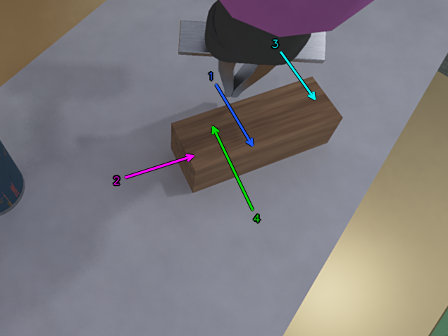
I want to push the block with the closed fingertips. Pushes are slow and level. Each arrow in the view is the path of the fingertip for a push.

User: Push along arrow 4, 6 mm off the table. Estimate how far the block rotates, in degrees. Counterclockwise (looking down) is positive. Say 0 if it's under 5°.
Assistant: -42
